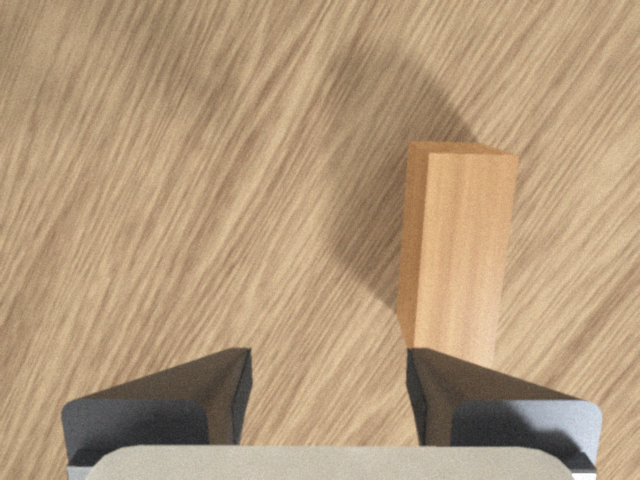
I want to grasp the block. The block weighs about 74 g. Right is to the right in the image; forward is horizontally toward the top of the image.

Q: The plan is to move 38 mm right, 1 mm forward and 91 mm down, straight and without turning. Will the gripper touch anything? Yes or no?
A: Yes

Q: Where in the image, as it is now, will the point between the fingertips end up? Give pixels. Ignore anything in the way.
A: [410, 266]

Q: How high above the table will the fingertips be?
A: 1 mm

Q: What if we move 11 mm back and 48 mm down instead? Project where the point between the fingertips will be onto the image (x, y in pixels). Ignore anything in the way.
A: [328, 328]

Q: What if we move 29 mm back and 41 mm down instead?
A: [328, 380]

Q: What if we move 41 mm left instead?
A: [193, 364]

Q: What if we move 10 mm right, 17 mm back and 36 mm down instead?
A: [355, 357]

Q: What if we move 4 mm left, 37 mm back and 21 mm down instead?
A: [317, 427]

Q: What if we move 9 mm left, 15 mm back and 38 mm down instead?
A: [306, 351]

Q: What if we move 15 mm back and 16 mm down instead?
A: [328, 381]

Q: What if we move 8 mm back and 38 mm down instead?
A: [328, 332]
